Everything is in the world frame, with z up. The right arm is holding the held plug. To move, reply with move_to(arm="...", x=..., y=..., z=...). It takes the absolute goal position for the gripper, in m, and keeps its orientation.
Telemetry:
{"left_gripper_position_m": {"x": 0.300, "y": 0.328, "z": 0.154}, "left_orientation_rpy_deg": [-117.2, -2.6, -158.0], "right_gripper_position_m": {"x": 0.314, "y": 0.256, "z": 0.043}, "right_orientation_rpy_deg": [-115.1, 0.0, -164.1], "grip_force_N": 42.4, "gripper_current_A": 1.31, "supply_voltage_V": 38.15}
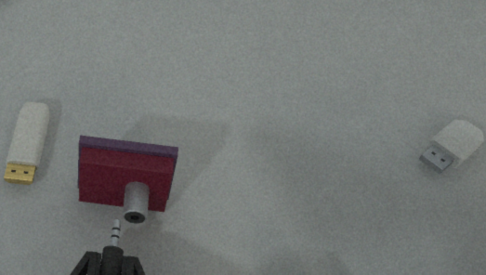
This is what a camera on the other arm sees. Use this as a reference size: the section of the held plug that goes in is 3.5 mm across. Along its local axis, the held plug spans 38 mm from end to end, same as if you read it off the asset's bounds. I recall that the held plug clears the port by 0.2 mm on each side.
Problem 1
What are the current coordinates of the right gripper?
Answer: {"x": 0.314, "y": 0.256, "z": 0.043}
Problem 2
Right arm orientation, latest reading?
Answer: [-115.1, 0.0, -164.1]
